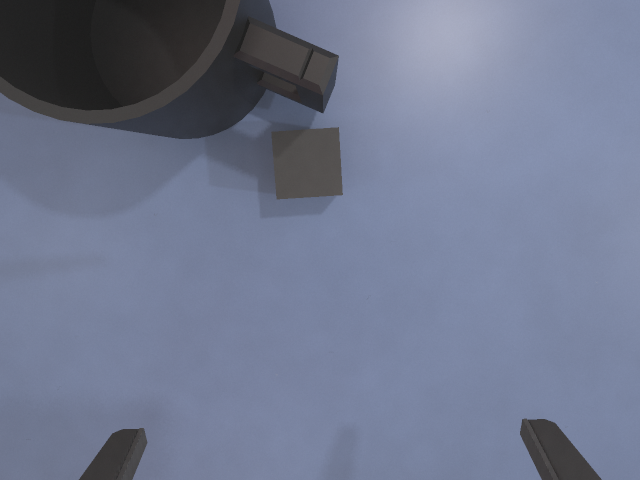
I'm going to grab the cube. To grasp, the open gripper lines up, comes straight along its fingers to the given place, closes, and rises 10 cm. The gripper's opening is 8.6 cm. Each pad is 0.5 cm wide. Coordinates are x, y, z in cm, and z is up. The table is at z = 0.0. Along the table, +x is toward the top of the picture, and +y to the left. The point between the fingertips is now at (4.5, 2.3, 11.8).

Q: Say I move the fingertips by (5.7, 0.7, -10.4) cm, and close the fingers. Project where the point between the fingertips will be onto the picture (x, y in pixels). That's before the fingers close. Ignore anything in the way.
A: (312, 171)

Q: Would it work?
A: Yes.

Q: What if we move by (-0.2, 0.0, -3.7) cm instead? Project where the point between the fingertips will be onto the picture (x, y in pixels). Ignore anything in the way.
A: (330, 371)

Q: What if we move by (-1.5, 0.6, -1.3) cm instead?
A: (310, 456)

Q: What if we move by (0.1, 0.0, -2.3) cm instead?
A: (331, 381)

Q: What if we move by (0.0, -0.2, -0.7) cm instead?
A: (340, 415)

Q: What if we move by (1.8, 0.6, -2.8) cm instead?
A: (308, 315)

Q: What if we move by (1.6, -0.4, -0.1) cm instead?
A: (348, 361)
